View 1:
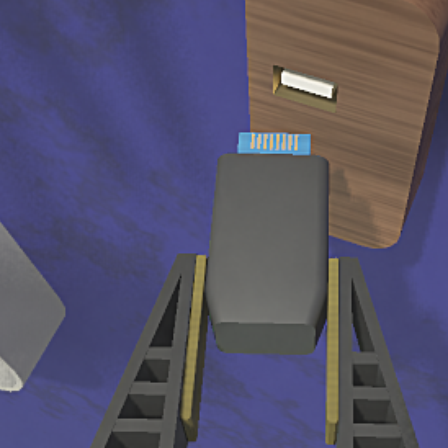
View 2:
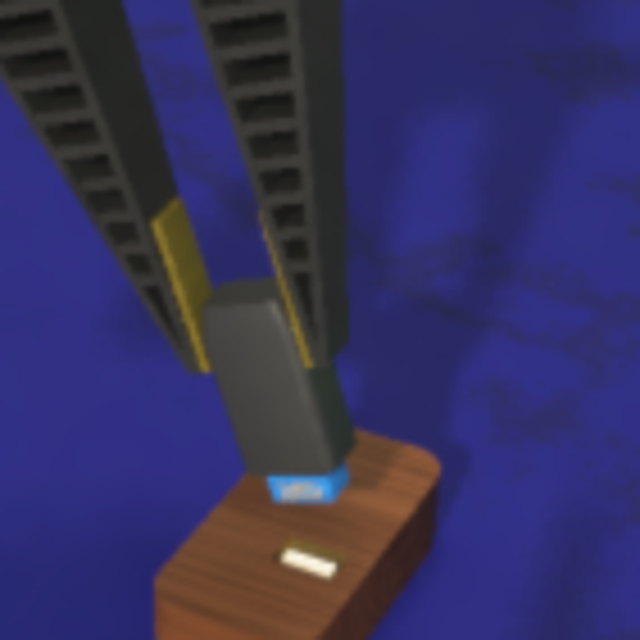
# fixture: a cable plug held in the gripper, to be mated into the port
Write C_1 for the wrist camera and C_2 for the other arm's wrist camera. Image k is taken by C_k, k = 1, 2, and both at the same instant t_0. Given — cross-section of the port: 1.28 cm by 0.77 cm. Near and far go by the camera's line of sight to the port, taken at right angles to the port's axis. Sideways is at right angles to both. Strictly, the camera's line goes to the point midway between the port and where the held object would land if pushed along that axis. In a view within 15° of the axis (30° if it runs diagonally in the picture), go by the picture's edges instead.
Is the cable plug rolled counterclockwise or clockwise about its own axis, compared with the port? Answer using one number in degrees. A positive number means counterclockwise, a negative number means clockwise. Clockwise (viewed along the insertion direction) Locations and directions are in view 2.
1
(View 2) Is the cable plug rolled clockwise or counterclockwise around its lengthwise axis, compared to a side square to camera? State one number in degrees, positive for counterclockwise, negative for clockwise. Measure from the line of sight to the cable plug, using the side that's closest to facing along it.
-33
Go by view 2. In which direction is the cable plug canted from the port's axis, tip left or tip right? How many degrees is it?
Right, 18°
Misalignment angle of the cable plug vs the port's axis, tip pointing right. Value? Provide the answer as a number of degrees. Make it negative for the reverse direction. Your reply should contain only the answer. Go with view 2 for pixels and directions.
18
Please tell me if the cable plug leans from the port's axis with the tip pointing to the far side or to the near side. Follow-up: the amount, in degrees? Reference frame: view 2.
Near side, 7°
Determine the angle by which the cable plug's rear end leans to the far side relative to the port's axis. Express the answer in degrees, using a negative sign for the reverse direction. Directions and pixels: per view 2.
7
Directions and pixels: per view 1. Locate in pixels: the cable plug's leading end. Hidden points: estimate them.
(275, 147)
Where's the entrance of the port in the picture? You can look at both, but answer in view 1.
(304, 89)
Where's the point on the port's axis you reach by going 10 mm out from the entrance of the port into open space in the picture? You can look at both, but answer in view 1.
(285, 126)
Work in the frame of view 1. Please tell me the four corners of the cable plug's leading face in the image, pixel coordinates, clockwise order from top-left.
(239, 131), (311, 133), (310, 161), (241, 160)
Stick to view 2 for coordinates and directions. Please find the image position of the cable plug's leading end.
(312, 491)
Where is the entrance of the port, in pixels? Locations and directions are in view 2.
(310, 557)
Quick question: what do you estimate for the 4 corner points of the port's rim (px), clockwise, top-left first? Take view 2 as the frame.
(289, 536), (349, 556), (332, 578), (271, 558)
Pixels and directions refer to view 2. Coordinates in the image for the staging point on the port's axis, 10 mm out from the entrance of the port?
(312, 514)
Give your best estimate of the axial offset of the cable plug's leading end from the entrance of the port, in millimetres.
15.2 mm
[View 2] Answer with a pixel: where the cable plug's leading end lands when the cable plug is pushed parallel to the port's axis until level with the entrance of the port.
(310, 557)
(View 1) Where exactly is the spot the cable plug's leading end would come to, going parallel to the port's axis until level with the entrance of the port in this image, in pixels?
(305, 89)
